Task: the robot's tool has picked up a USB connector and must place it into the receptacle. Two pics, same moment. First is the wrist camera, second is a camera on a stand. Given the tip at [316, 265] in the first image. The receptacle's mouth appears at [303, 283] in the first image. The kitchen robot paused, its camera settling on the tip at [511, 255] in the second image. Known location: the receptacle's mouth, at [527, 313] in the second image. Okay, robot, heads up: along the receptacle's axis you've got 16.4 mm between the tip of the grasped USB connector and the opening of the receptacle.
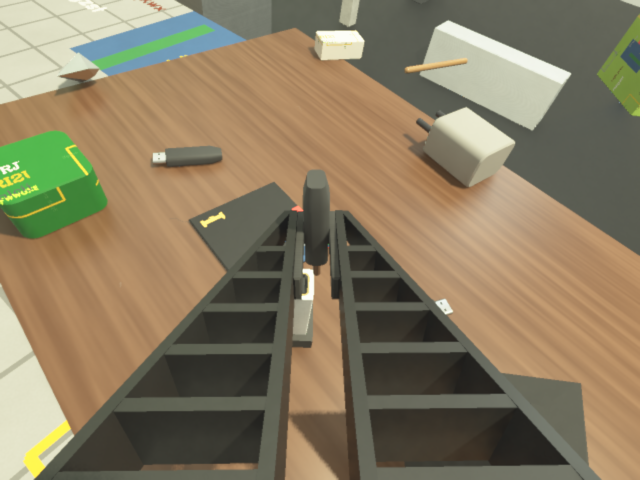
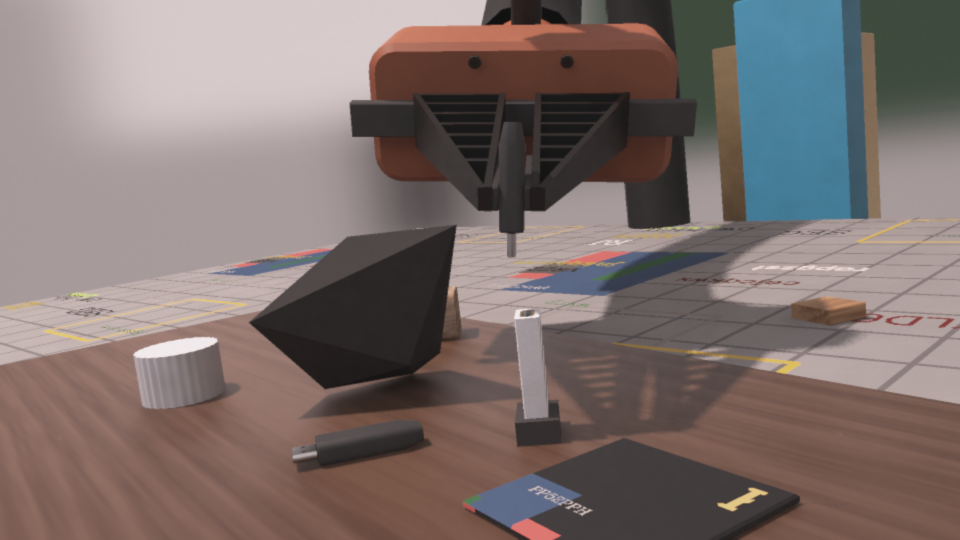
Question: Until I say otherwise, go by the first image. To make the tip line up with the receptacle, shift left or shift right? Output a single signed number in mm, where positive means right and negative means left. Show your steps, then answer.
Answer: Tip at [316, 265], receptacle at [303, 283]
Gap along the axis ≈ 16.4 mm
Pushed straight in, it lands at [311, 291]
Its miss has a component of 8.9 px right
Scale that way ≈ 2.78 px/mm
Offset = 8.9 / 2.78 = 3.2 mm
=> -3.2

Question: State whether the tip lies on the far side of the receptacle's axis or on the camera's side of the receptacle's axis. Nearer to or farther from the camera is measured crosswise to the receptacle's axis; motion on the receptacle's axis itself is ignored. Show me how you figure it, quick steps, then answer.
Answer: The first image: tip at [316, 265], receptacle at [303, 283]
The second image: tip at [511, 255], receptacle at [527, 313]
Let g be the gap along the axis, d the offset away from the first image's camera, and s the offset to the right in the first image
s ≈ 3.2 mm
In the first image it looks 6.4 mm out along the axis: 0.53 g + 0.85 d - 0.02 s = 6.4
In the second image it looks 16.7 mm out along the axis: 0.98 g - 0.2 d + 0.03 s = 16.7
Solving: g = 16.4 mm, d = -2.6 mm
=> Camera's side

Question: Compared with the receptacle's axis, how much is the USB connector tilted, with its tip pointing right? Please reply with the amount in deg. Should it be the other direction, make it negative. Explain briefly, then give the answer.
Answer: Tip at [316, 265]
30 mm back along its center line: [316, 200]
If it were straight, that would be at [328, 200]
The difference has a component of 12.4 px left
At about 3.81 px/mm, that's 12.4 / 3.81 = 3.3 mm
Its tail end leans asin(3.3 / 30) = 6° that way, so its tip points right
=> 6
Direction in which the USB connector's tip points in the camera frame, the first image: [-0.01, 0.61, 0.79]
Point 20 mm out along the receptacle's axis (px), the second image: [520, 243]
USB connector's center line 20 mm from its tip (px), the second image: [512, 185]
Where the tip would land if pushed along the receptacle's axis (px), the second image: [517, 312]

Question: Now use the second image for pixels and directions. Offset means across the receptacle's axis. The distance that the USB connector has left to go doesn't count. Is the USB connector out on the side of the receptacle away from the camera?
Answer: Yes

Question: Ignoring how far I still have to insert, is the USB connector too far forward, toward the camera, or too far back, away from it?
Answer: It's too far back.
